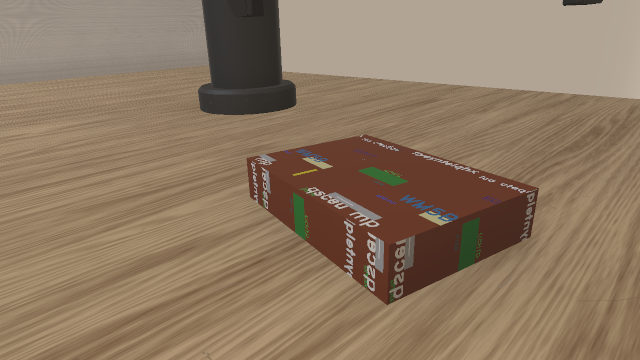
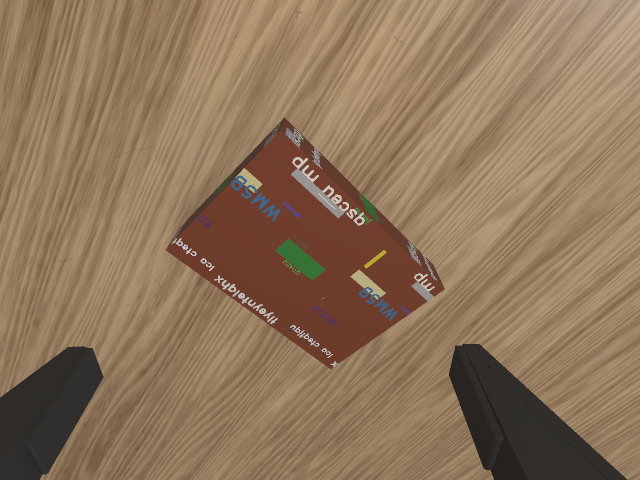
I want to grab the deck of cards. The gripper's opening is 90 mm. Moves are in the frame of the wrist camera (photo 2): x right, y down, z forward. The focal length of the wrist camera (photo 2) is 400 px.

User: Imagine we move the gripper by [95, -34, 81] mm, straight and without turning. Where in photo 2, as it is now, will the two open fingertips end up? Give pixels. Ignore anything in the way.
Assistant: [403, 233] and [599, 232]

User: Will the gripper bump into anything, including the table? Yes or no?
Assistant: Yes

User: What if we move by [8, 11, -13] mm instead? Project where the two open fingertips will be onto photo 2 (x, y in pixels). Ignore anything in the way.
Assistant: [102, 431] and [504, 427]

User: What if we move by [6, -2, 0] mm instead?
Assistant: [123, 353] and [475, 351]

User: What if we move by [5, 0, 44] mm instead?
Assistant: [178, 325] and [425, 323]

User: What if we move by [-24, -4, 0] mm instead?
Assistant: [5, 344] and [358, 342]
